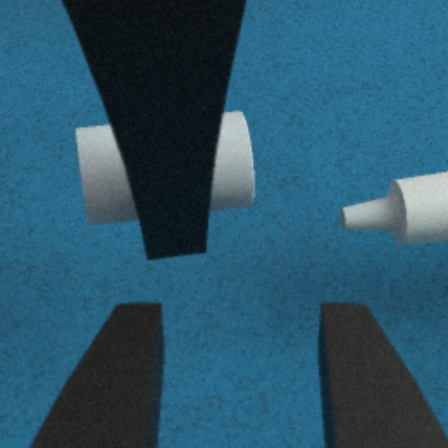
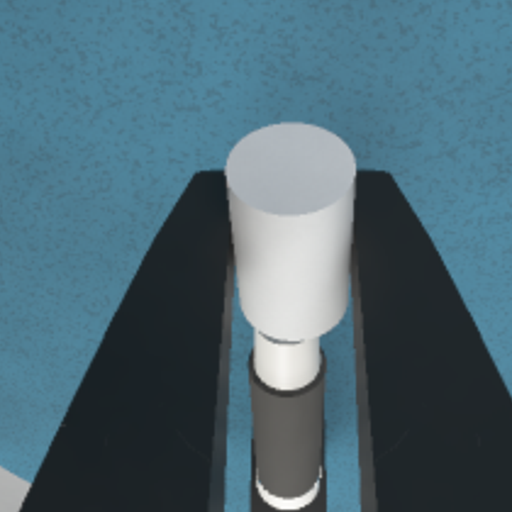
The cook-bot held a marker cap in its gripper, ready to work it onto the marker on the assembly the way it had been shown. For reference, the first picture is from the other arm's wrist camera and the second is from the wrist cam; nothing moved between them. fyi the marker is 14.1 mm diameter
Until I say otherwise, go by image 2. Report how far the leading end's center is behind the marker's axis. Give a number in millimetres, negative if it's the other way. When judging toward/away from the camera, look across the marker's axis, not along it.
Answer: -16

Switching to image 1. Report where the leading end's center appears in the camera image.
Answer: (245, 158)

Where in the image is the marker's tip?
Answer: (342, 219)

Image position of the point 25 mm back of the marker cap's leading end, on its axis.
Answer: (106, 174)

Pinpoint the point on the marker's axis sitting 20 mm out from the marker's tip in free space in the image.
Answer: (241, 231)

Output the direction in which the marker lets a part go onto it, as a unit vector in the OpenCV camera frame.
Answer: [0.99, -0.12, 0.11]

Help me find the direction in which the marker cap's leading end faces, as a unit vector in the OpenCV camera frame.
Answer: [0.98, -0.13, 0.13]

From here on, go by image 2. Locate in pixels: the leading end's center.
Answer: (294, 296)

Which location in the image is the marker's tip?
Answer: (286, 286)

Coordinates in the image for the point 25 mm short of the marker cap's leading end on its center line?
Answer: (291, 188)

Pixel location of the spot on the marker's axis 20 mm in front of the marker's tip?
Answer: (285, 215)

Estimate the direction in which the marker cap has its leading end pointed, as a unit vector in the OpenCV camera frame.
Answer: [0.02, 0.72, 0.69]

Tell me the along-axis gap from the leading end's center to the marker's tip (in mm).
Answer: 19 mm

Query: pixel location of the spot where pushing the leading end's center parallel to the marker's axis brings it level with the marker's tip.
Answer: (294, 359)

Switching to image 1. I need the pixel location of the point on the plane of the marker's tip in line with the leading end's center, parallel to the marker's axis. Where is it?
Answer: (347, 147)
